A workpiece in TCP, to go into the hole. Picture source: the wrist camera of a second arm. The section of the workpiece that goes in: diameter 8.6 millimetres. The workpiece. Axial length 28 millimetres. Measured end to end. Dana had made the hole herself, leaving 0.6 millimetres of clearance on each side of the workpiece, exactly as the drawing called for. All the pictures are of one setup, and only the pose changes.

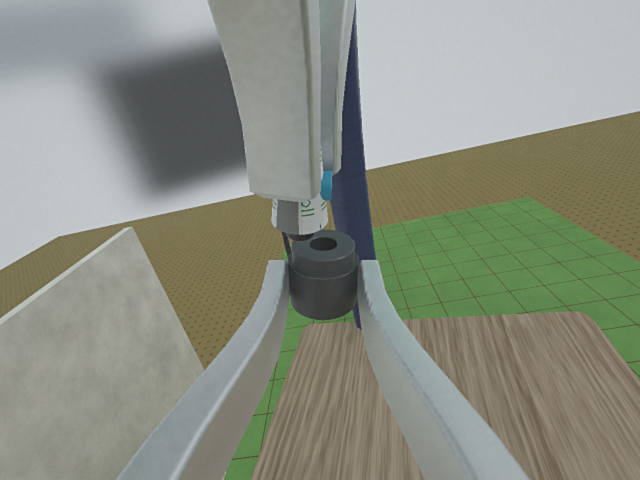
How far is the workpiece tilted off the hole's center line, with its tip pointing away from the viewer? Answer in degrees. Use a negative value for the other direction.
6

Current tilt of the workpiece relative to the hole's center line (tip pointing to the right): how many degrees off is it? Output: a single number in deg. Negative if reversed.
-1

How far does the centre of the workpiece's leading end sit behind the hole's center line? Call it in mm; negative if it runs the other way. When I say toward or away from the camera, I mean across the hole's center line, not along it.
-11.3

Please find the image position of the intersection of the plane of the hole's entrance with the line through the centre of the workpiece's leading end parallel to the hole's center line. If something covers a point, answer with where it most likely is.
(301, 261)

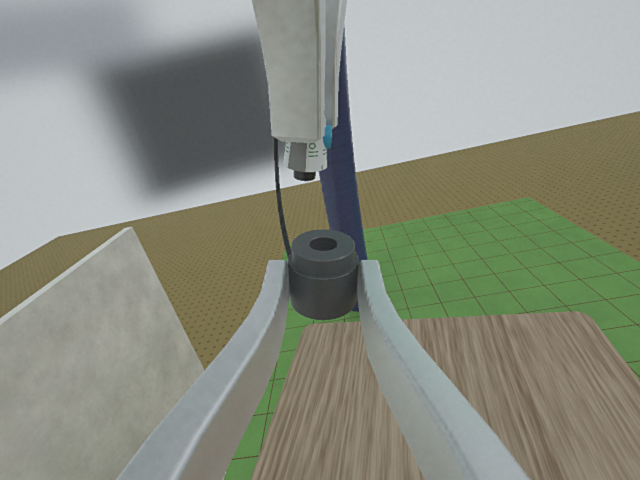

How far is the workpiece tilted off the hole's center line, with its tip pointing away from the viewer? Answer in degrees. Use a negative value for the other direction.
1

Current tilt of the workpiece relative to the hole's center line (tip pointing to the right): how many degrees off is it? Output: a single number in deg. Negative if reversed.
-4

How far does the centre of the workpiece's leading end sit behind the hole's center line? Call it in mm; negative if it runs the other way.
24.2

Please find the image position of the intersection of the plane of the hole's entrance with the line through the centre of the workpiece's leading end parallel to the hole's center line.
(305, 214)

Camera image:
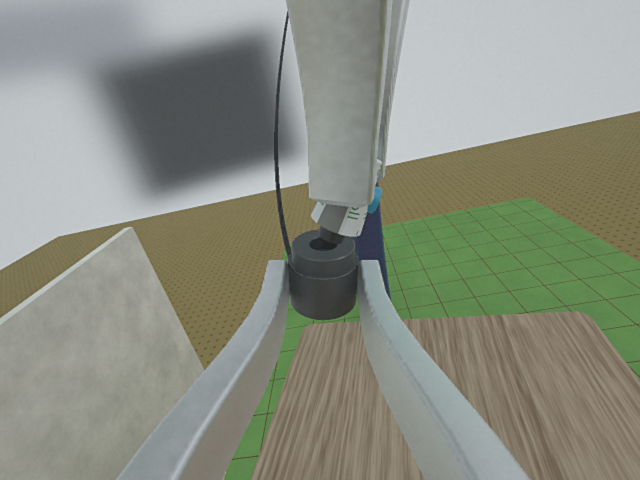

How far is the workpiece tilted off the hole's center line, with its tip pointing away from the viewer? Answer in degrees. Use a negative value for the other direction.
-6

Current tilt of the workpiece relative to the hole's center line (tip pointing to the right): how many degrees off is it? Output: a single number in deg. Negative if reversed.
-20

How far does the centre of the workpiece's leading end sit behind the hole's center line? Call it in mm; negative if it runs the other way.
-7.8

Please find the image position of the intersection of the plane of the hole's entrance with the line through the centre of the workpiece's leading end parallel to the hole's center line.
(330, 255)

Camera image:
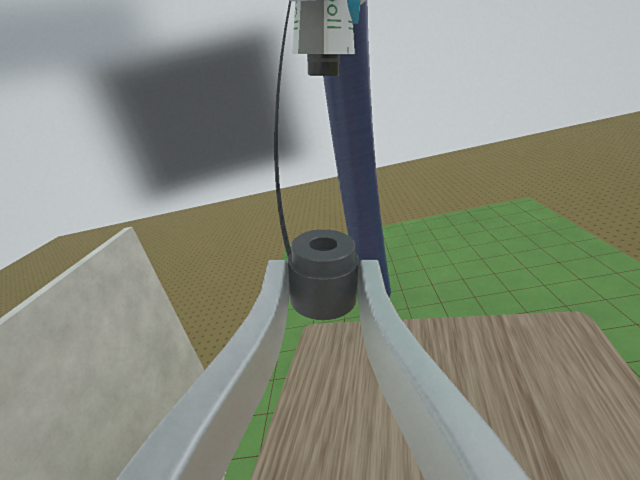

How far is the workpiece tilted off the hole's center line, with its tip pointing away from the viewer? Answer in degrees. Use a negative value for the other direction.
0

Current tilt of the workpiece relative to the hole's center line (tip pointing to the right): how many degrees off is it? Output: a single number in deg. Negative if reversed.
0

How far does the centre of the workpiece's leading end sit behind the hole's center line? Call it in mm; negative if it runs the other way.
0.0

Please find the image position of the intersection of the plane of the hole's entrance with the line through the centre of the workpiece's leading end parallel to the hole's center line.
(323, 243)

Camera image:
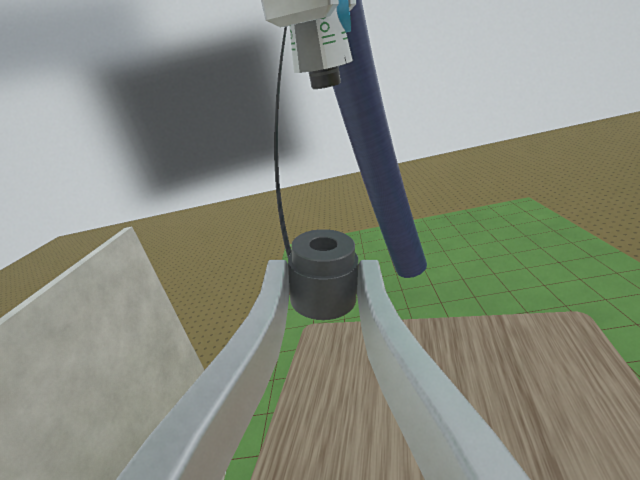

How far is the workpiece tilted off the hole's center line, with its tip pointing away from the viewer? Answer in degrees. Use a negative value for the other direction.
3

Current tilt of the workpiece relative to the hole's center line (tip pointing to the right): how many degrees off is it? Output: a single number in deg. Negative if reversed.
10

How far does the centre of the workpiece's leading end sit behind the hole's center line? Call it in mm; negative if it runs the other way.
4.1

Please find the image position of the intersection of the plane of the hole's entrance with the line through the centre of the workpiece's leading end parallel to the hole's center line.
(325, 237)
